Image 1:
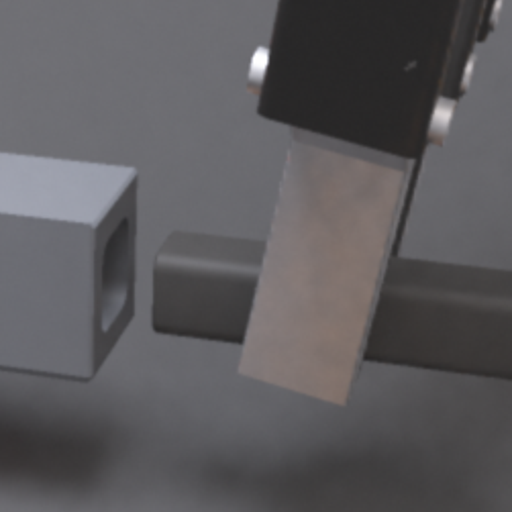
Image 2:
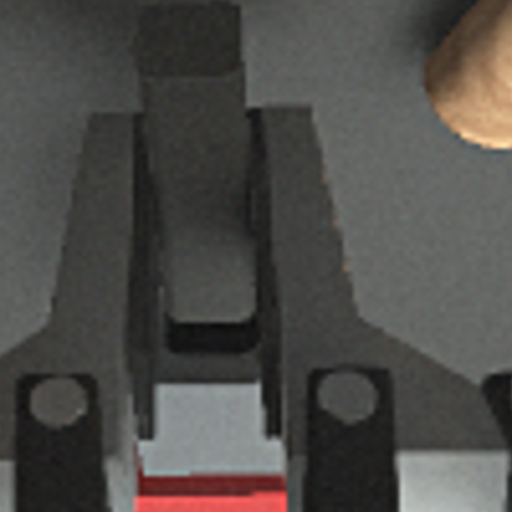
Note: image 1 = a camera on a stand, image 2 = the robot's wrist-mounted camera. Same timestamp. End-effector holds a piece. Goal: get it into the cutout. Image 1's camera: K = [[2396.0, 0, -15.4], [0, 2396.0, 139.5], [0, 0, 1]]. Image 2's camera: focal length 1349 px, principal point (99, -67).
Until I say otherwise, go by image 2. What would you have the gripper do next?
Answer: It's lined up and straight, so slide it straight in.
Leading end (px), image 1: (163, 281)
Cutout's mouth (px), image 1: (115, 273)
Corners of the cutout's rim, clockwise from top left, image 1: (129, 210), (127, 300), (101, 338), (102, 246)
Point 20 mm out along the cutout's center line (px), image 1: (288, 295)
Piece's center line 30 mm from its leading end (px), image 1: (429, 314)
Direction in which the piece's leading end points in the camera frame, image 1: [-0.95, -0.11, 0.30]
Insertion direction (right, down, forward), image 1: [-0.95, -0.11, 0.30]
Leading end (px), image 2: (210, 284)
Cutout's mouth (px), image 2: (209, 311)
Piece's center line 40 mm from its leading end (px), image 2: (190, 50)
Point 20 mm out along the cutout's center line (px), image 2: (201, 210)
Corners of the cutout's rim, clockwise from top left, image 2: (161, 271), (256, 268), (261, 354), (161, 356)
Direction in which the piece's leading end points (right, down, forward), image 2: [0.10, 0.73, 0.68]
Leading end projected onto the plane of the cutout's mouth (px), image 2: (212, 311)
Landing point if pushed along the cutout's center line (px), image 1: (114, 274)
